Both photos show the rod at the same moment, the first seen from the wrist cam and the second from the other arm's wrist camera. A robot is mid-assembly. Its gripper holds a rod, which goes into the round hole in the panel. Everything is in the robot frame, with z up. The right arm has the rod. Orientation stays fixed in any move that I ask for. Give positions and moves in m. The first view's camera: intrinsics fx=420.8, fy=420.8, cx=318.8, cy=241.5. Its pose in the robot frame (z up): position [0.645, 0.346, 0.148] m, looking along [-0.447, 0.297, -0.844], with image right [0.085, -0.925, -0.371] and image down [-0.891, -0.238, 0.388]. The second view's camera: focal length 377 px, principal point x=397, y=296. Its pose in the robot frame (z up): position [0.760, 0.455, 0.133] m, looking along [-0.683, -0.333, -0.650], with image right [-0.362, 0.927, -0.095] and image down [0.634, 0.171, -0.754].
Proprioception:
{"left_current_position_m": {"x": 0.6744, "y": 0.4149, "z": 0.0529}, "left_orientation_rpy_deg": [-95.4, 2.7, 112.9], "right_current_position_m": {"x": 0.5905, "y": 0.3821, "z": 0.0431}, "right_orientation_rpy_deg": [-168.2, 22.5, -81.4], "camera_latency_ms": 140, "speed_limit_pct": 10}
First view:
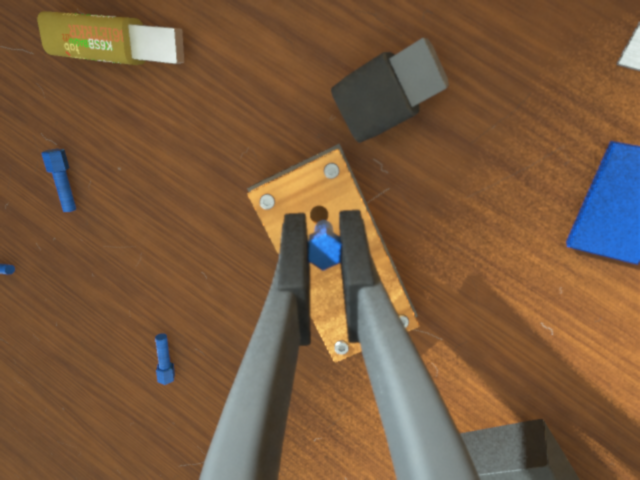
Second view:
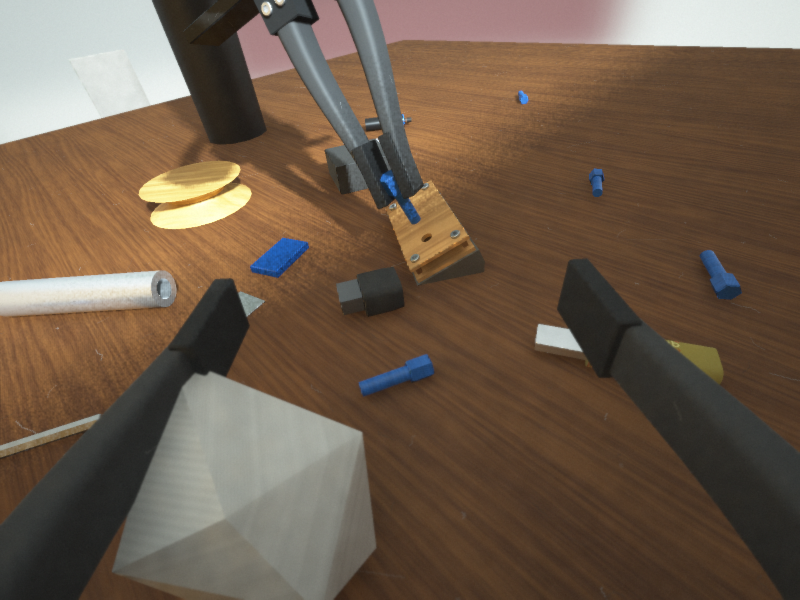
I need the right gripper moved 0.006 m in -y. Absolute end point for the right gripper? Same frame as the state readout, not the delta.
{"x": 0.5905, "y": 0.3761, "z": 0.0431}

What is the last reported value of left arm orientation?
[-95.4, 2.7, 112.9]

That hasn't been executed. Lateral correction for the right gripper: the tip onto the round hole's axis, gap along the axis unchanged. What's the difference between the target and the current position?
{"x": 0.0026, "y": 0.0019, "z": 0.0001}
